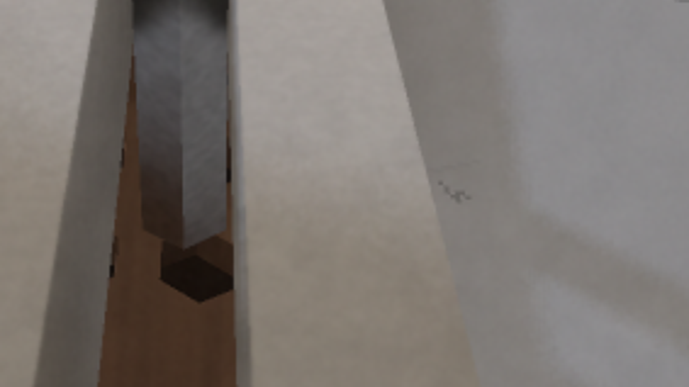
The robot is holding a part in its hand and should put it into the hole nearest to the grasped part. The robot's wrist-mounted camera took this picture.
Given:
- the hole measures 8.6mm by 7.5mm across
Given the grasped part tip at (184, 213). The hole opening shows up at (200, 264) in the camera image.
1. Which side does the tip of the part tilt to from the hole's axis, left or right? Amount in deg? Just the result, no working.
7° right
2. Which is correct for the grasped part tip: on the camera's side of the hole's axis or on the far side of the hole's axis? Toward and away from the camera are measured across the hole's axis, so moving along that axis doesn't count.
camera's side
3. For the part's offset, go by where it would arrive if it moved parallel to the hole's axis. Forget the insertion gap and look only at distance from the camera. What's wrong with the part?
Too close to the camera.
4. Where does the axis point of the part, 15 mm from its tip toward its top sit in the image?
(182, 102)
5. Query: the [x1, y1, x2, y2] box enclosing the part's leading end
[148, 182, 219, 245]
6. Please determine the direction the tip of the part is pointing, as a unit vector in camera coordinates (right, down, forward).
[0.00, 0.73, 0.68]
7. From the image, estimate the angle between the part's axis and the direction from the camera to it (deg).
37
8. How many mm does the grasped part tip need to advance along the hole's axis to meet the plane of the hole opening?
11 mm
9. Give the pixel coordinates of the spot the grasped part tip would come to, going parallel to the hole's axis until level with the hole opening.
(169, 287)
